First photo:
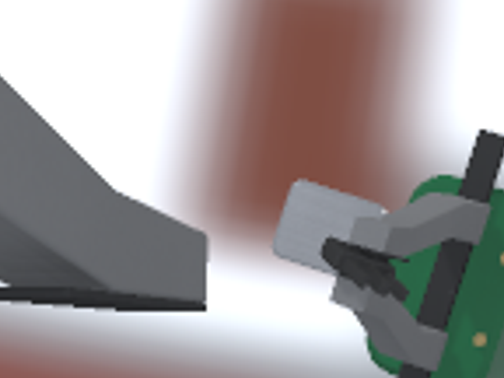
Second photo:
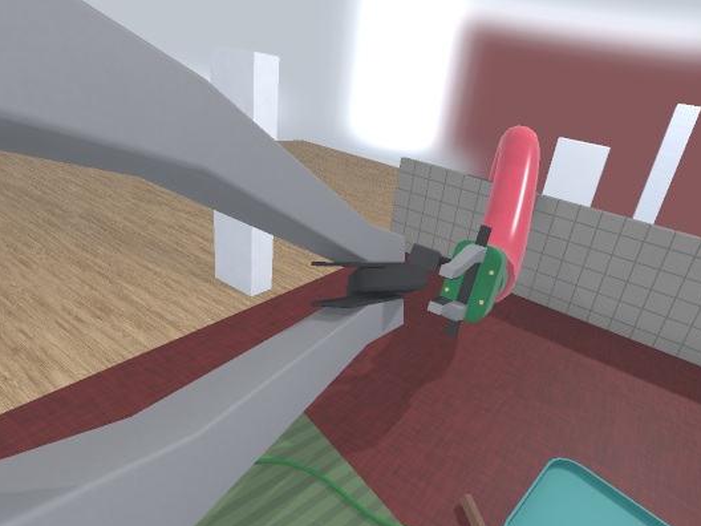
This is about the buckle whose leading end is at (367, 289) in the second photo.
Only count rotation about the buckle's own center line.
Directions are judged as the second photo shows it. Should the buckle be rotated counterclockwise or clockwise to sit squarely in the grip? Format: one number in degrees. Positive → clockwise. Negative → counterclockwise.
2
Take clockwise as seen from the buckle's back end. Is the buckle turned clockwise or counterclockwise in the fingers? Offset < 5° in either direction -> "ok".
ok
